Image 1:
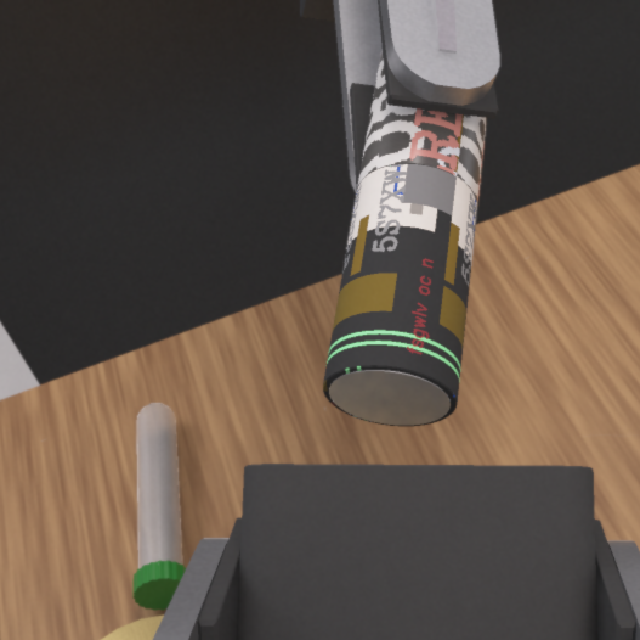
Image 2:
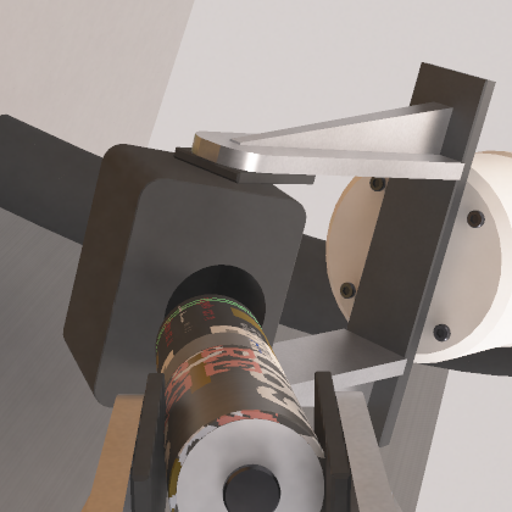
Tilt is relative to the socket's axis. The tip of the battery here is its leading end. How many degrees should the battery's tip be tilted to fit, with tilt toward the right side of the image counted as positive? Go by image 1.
6°
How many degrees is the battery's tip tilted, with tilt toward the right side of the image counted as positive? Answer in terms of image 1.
-6°
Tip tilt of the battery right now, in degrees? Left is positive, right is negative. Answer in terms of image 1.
+6°
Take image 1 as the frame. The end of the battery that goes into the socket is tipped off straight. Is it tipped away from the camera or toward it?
toward
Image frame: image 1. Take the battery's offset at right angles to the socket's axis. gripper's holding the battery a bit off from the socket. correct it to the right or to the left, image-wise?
to the right
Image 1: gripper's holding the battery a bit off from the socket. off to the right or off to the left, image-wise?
to the left
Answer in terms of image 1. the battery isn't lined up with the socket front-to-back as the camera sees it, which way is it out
back, away from the camera
